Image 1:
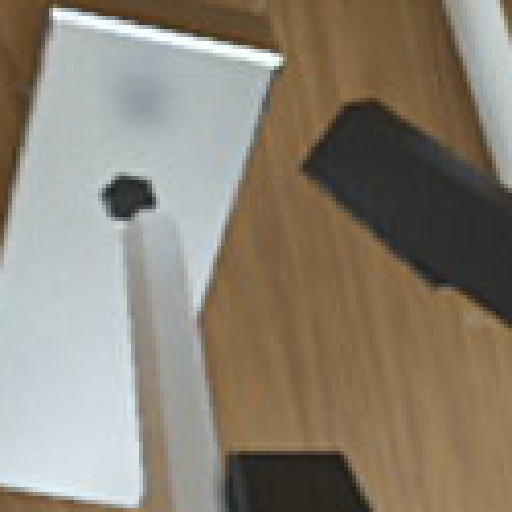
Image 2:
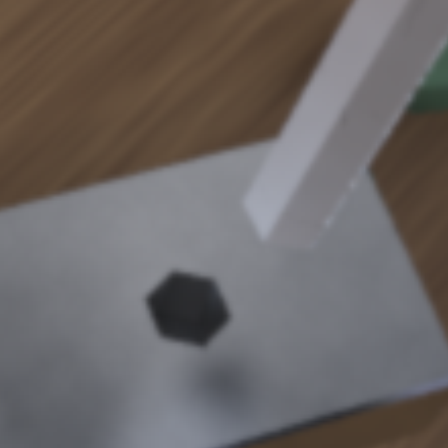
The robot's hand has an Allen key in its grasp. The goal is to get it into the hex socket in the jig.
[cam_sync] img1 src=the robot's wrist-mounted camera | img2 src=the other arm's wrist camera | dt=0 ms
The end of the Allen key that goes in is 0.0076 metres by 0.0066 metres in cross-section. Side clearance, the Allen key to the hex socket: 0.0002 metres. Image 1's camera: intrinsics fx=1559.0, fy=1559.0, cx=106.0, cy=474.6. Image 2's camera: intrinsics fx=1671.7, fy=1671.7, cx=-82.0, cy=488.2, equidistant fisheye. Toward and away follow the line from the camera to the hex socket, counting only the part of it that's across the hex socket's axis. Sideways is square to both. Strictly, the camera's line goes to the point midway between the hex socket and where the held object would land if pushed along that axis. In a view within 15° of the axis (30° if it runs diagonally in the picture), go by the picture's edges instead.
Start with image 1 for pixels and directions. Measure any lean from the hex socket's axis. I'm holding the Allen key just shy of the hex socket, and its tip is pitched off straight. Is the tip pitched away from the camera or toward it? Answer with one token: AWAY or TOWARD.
AWAY

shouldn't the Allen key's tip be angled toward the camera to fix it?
yes

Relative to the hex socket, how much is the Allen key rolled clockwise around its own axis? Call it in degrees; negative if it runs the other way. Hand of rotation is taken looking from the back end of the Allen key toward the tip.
-5

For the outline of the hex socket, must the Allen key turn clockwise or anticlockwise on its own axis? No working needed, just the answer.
clockwise

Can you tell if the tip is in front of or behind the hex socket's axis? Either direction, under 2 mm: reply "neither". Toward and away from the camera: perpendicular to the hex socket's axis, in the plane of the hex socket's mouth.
in front

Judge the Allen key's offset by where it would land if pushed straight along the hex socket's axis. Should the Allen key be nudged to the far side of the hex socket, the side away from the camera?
Yes

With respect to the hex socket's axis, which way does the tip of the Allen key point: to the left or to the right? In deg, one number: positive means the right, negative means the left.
-1
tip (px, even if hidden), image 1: (151, 235)
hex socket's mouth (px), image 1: (128, 199)
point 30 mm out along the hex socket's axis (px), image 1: (134, 326)
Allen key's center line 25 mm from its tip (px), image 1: (163, 329)
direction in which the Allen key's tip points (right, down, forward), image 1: [-0.03, -0.53, 0.85]
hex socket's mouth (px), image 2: (188, 308)
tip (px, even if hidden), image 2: (285, 214)
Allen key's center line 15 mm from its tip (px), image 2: (347, 111)
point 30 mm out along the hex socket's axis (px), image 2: (252, 136)
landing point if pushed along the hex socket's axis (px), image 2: (244, 305)
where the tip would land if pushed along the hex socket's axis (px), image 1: (147, 166)
